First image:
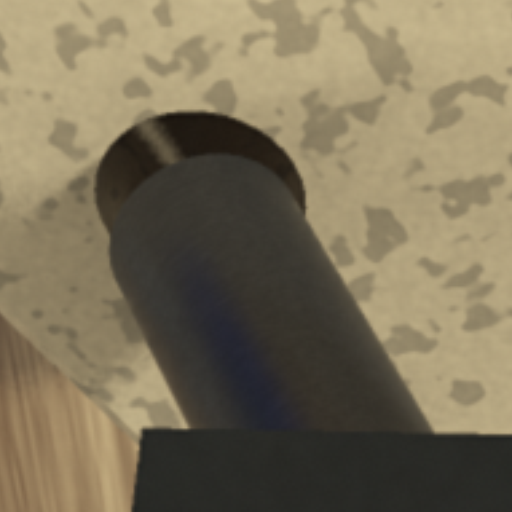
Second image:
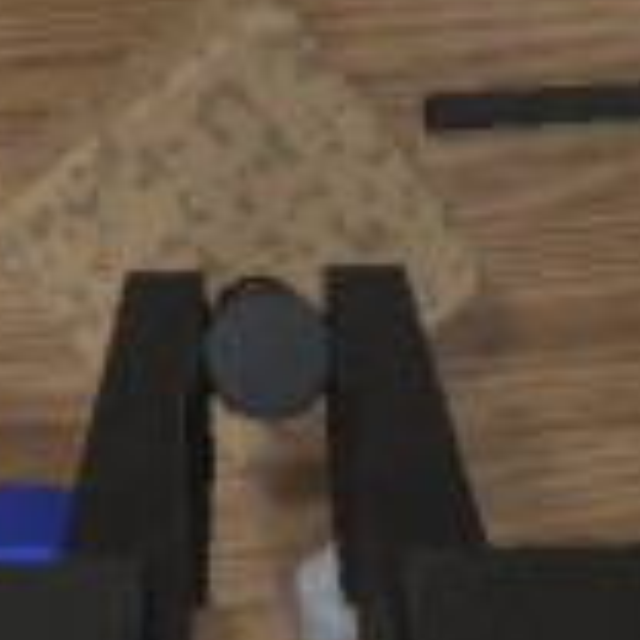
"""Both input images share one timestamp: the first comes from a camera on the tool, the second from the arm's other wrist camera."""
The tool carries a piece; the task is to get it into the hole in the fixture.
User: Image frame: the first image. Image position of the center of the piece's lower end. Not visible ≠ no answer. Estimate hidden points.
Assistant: (202, 234)

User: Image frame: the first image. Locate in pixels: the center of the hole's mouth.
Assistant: (200, 199)

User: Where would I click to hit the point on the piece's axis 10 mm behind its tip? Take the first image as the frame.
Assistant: (250, 322)

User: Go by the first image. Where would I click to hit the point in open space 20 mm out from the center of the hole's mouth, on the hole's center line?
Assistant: (177, 403)

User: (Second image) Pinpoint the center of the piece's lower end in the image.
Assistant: (262, 327)

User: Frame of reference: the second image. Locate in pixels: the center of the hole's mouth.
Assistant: (257, 320)

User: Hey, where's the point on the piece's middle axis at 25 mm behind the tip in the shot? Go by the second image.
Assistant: (264, 335)

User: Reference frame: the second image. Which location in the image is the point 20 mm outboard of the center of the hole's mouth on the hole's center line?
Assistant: (270, 380)

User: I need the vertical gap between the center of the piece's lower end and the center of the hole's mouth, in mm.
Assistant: 3.2

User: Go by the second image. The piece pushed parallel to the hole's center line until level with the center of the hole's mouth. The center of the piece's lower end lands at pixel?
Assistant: (260, 318)

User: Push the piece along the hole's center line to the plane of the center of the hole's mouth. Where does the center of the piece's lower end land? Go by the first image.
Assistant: (205, 204)

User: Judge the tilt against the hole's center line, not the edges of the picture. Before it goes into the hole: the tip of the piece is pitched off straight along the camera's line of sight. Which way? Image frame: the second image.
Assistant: Away from the lens

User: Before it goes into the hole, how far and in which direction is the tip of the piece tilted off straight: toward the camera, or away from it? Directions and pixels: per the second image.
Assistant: 21° away from the camera

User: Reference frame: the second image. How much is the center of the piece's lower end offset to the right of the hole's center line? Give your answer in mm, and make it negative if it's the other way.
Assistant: 0.5

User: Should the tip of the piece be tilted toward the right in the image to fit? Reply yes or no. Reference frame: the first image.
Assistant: yes
